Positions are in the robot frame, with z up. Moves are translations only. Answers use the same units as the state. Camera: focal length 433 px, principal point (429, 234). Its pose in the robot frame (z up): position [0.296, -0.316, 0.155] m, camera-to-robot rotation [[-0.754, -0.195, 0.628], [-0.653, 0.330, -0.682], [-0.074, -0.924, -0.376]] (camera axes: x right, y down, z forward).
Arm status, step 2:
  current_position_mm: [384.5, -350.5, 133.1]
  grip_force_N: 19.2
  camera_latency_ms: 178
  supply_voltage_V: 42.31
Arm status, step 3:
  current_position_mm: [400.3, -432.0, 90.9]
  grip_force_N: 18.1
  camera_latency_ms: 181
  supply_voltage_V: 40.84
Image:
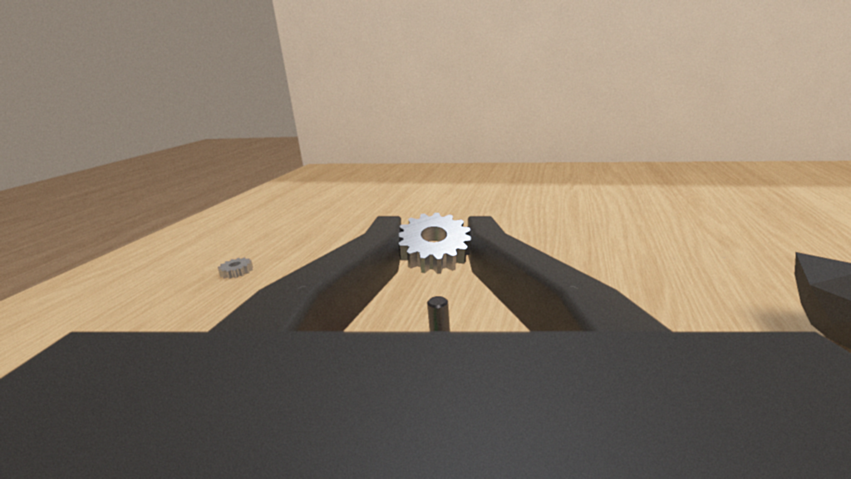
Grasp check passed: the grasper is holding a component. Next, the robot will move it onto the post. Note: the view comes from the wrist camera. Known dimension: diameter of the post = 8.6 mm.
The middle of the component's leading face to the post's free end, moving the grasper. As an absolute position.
[402.7, -434.4, 67.2]

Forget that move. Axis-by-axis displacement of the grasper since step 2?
[15.8, -81.5, -42.2]
